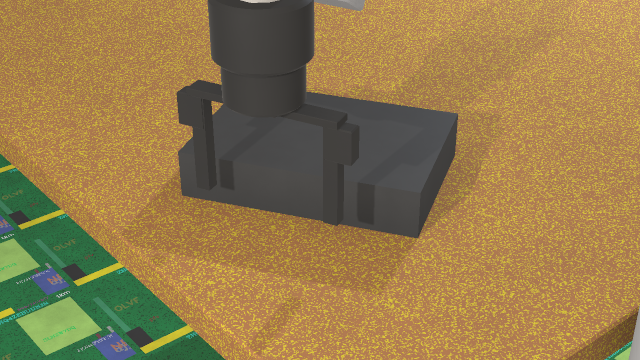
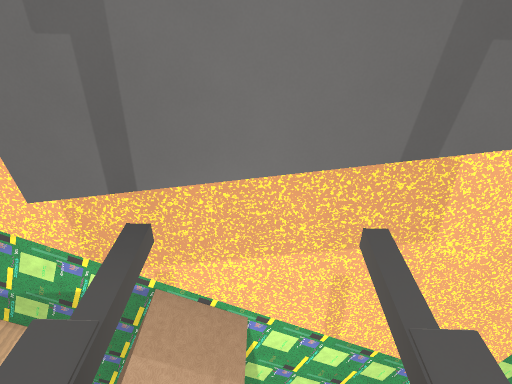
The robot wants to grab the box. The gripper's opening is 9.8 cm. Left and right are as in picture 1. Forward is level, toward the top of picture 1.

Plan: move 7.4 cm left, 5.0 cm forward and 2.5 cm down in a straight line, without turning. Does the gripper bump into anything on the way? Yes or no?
No
